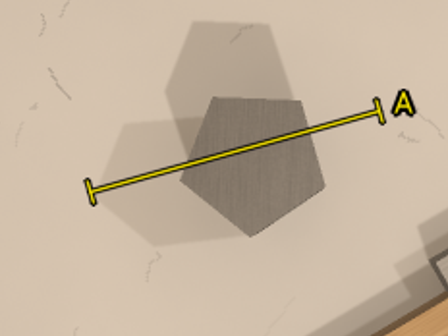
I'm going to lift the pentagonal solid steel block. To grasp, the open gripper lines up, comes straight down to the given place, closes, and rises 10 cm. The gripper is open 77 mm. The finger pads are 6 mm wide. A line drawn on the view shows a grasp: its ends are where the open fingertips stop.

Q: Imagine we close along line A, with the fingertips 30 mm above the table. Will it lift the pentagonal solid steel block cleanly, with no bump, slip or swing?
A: Yes.
